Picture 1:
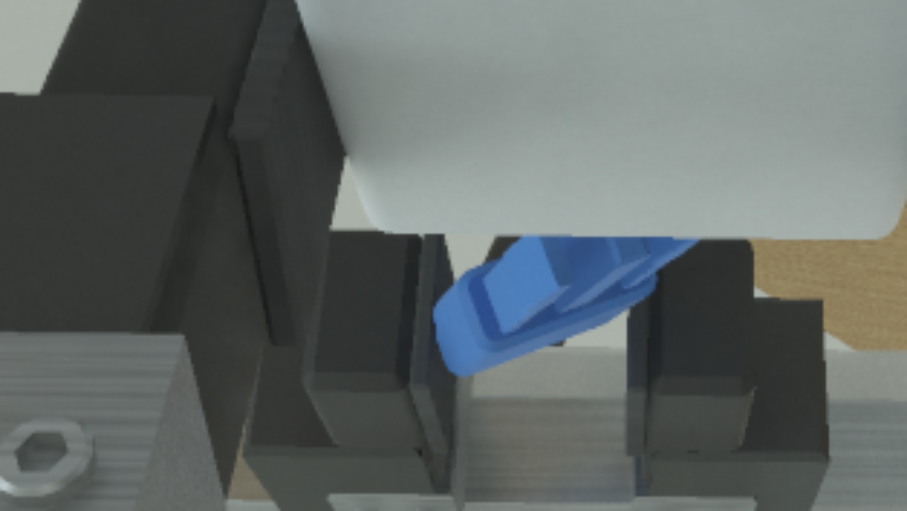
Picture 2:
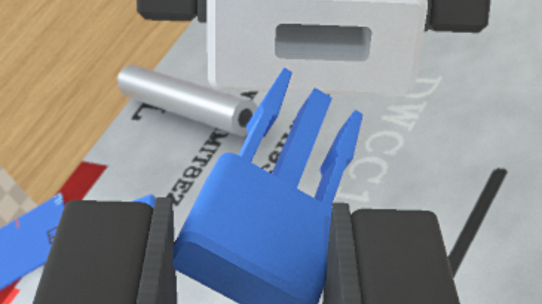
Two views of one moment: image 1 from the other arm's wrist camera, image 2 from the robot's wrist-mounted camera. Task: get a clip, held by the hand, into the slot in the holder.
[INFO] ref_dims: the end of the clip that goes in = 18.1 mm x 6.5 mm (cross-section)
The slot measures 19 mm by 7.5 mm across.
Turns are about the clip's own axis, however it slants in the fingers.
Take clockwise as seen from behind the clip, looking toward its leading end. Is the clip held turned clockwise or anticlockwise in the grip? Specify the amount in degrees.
23° clockwise
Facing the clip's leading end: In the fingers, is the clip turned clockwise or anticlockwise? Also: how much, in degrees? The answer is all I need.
23° anticlockwise
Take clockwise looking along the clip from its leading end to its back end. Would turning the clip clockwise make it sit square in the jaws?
yes
